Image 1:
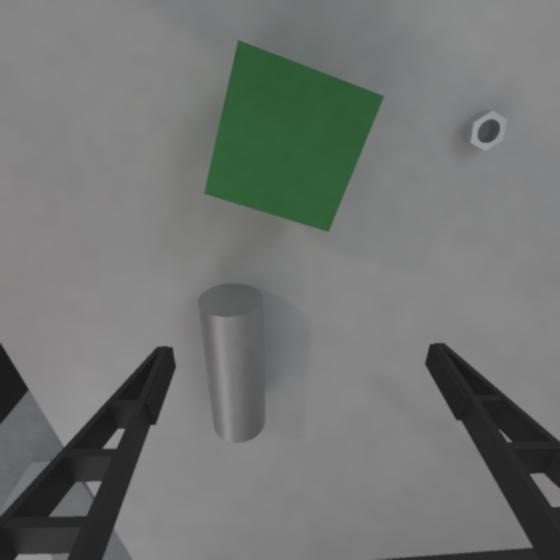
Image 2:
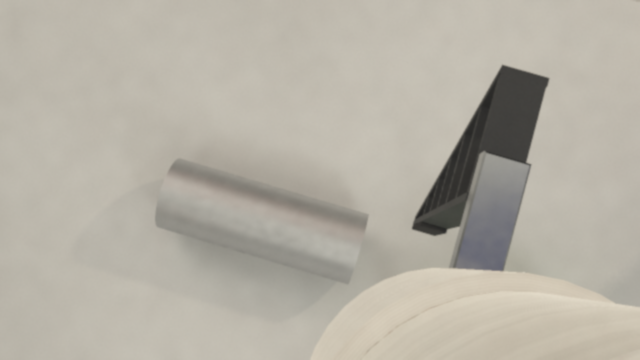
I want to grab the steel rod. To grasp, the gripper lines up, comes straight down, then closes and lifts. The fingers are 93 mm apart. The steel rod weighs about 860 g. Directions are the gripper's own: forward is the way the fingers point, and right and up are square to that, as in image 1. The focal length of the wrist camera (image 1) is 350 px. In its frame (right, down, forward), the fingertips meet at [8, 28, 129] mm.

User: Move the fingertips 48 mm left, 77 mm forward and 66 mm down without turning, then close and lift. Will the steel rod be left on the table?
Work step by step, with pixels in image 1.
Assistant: Open fingertips: [143, 357] and [287, 356]
Their height above the table: 15 mm
Way in: clear.
The fingers overlap it by 23 mm from their tips.
Width at the pads: 36 mm
Once gripped, the pads press on it head-on.
Weight: about 860 g
Center of mass: [235, 365], 4 mm horizontally from the middle of where it's gripped
The pads can hold that.
Answer: No
